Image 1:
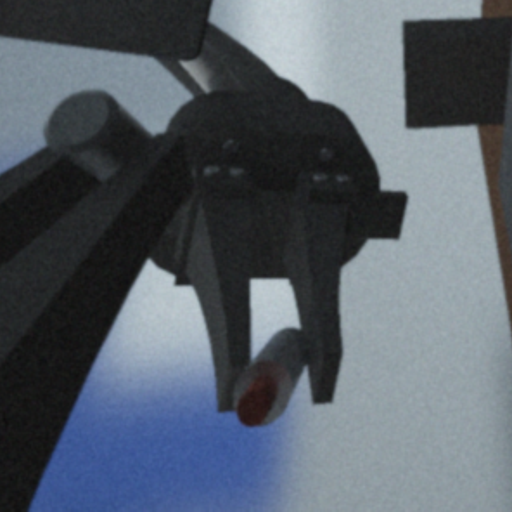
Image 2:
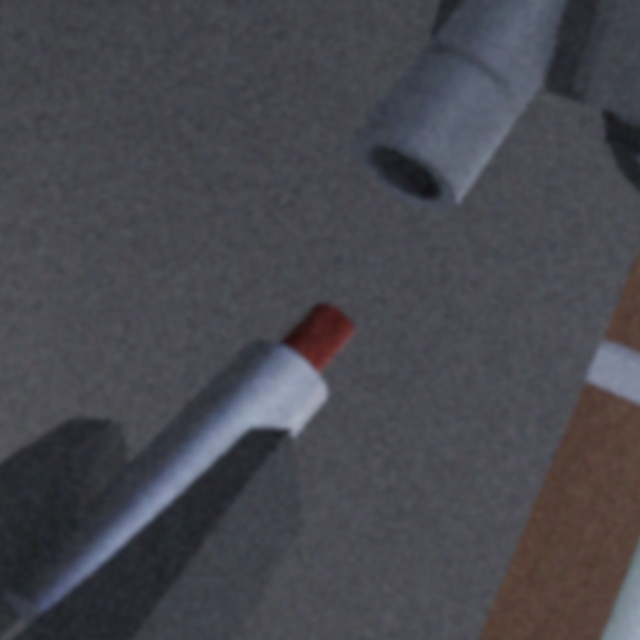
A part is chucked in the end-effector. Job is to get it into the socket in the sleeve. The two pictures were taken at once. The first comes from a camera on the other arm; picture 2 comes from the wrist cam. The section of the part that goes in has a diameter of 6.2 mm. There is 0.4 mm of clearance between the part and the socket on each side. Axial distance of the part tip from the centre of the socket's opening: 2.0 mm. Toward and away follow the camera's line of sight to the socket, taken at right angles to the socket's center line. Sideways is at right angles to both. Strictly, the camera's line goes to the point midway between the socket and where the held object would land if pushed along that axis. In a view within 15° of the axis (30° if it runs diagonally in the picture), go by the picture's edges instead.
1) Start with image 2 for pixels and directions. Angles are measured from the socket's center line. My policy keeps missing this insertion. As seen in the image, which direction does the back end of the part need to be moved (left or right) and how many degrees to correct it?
Right, 6 degrees

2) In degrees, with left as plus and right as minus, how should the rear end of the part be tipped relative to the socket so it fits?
-6°

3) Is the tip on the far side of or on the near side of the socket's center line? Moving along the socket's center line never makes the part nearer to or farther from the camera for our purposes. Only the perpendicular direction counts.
Far side

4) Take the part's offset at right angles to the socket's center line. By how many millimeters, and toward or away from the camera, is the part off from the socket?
46 mm away from the camera.

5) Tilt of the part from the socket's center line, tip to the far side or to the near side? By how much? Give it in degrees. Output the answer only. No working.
12° to the far side

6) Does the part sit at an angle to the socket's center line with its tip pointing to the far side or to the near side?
Far side

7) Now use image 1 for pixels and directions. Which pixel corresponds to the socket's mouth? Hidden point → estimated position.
[168, 189]

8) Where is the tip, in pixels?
[253, 408]

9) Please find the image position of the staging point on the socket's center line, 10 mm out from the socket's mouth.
[183, 201]

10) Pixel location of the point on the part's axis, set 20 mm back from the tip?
[272, 377]

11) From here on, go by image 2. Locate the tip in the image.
[334, 319]

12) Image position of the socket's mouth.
[403, 173]

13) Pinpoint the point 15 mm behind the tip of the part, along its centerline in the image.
[252, 409]

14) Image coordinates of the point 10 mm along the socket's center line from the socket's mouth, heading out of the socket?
[336, 262]

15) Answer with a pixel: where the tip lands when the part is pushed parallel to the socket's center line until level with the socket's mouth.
[344, 305]

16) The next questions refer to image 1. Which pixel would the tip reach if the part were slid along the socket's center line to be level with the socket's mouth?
[250, 408]

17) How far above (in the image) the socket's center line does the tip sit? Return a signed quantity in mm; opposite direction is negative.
-28

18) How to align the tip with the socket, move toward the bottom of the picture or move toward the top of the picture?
Up
